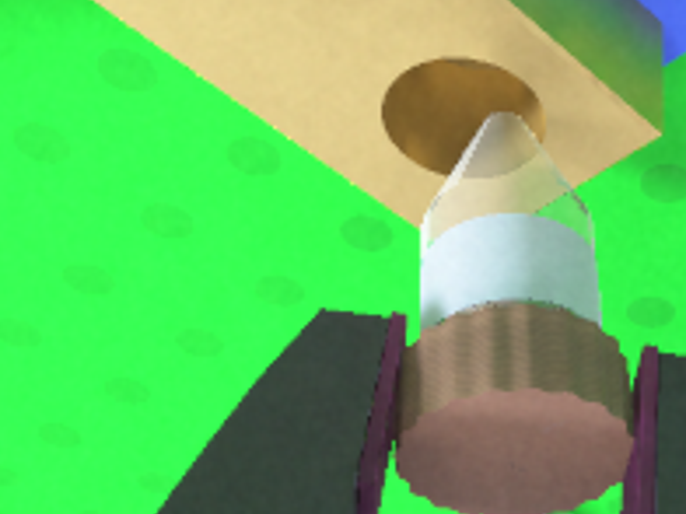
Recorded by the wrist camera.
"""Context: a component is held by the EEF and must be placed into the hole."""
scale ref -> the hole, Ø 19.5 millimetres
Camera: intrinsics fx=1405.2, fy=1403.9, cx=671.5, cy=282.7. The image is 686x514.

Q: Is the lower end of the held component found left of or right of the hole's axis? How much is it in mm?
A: 4.7 mm right
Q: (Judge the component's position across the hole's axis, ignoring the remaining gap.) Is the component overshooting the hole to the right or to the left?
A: right
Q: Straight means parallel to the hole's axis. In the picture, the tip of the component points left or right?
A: left
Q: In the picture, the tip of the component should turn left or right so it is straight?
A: right
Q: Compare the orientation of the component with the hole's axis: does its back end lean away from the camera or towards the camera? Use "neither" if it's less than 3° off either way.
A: neither
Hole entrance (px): x=464, y=121
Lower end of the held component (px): x=504, y=125
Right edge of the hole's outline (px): x=545, y=132
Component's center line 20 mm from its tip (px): x=508, y=252
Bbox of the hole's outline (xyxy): [381, 57, 545, 179]
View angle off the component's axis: 44°
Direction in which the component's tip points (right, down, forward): [-0.10, -0.77, 0.63]
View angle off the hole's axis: 43°
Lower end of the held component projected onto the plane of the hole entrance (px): x=504, y=123
